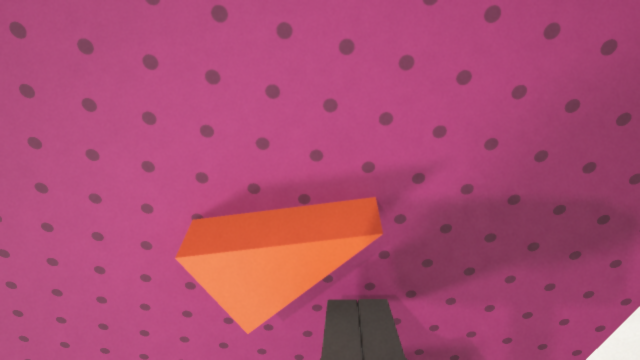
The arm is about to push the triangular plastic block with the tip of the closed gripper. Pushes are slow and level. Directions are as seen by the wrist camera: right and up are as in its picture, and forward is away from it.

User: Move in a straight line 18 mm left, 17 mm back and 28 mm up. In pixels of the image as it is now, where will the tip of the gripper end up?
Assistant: (300, 241)

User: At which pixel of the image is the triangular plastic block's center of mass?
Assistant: (269, 258)

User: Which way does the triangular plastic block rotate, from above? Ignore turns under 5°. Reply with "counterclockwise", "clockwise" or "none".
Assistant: counterclockwise
